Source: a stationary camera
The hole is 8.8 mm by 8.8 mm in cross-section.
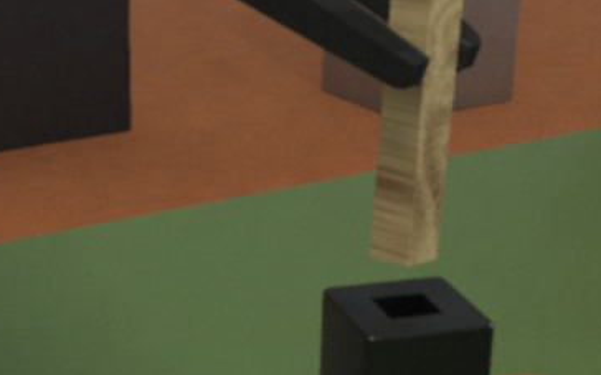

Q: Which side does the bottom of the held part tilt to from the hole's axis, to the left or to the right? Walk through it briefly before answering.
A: Bottom at (403, 257)
30 mm back along its center line: (420, 70)
If it were straight, that would be at (413, 73)
The difference has a component of 6.6 px to the right
At about 6.57 px/mm, that's 6.6 / 6.57 = 1.0 mm
Its tail end leans asin(1.0 / 30) = 2° that way, so its bottom points to the left
=> left

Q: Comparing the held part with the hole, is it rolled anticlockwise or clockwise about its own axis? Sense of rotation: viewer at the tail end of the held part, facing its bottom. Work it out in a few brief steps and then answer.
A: Across its bottom, its midline runs from (384, 251) to (421, 263)
Matched to the hole, that would run from (394, 250) to (412, 264)
So it's rolled about 28° anticlockwise
=> anticlockwise

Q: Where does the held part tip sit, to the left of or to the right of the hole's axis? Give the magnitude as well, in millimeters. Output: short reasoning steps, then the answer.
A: Bottom at (403, 257), hole at (406, 305)
Gap along the axis ≈ 7.1 mm
Pushed straight in, it lands at (400, 298)
Its miss has a component of 6.3 px to the left
Scale that way ≈ 6.25 px/mm
Offset = 6.3 / 6.25 = 1.0 mm
=> 1.0 mm left

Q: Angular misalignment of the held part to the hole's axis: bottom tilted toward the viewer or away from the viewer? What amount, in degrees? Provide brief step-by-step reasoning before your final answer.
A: If it were straight, the held part would be seen about 69° from end-on
It's seen about 73° from end-on
Its tail end leans 73 - 69 = 4° away from the viewer, so its bottom points toward the viewer
=> 4 deg toward

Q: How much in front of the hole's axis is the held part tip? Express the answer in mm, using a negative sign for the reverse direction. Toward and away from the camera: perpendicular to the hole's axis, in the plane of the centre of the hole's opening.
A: -3.0

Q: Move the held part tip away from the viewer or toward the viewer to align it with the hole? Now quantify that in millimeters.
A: 3.0 mm toward
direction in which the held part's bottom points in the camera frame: [-0.05, 0.94, 0.34]
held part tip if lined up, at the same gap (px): (409, 264)
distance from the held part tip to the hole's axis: 3.1 mm
